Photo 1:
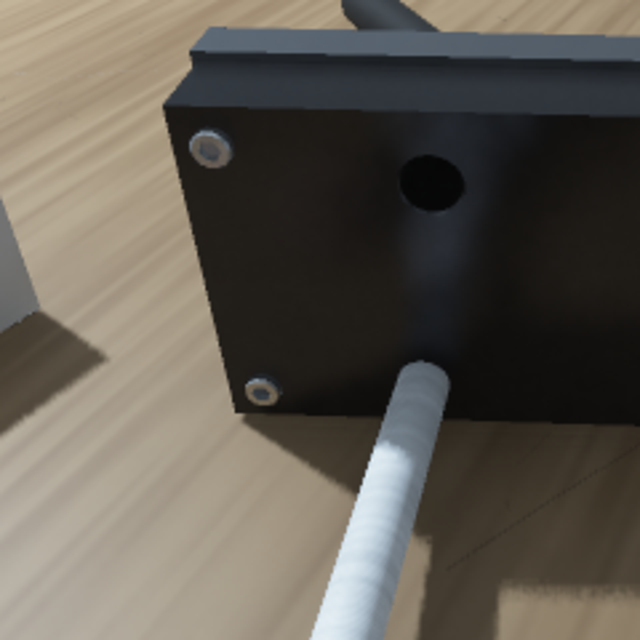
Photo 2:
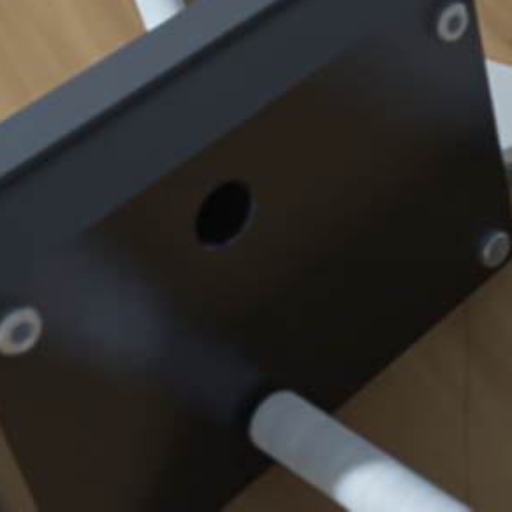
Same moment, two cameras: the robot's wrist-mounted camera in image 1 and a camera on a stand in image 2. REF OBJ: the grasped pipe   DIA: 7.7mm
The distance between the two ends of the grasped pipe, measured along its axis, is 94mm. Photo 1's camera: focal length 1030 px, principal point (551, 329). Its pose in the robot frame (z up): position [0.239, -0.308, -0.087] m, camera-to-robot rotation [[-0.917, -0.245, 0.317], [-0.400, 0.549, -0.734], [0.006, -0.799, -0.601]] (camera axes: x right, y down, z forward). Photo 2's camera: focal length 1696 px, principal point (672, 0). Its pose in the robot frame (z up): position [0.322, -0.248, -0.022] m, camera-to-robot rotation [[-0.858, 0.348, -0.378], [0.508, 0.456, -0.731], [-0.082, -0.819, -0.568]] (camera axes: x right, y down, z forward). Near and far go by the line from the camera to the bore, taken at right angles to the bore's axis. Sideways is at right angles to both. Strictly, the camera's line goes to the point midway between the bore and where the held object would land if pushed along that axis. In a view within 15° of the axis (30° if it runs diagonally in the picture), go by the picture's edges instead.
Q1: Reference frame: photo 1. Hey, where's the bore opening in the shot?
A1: (431, 185)
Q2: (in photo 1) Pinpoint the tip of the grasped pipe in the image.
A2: (423, 382)
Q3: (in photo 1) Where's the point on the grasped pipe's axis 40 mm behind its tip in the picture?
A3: (362, 588)
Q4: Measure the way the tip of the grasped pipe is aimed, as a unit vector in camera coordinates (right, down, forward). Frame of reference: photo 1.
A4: [0.08, -0.56, 0.83]
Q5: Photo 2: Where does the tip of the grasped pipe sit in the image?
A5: (275, 419)
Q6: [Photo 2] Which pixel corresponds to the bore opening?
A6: (225, 214)
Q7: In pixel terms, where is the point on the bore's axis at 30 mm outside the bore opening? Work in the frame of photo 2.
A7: (400, 315)
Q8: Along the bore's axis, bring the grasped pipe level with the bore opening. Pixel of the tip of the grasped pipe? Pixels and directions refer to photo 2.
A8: (265, 413)
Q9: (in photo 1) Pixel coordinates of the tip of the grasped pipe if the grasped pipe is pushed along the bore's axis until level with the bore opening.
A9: (425, 374)
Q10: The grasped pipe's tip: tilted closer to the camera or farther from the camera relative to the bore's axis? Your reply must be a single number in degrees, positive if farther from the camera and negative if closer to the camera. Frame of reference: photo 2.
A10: +4
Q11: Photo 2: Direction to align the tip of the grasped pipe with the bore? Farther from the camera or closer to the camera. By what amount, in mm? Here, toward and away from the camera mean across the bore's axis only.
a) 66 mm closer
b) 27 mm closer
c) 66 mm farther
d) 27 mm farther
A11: b
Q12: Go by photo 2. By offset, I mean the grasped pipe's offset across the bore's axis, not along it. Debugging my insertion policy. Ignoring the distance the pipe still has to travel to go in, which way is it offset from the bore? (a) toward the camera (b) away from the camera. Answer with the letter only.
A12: b
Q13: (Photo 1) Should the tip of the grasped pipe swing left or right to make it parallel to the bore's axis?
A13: left
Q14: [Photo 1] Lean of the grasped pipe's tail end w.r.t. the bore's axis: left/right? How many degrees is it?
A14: left, 3°
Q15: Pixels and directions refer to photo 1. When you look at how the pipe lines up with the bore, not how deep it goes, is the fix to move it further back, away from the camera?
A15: No
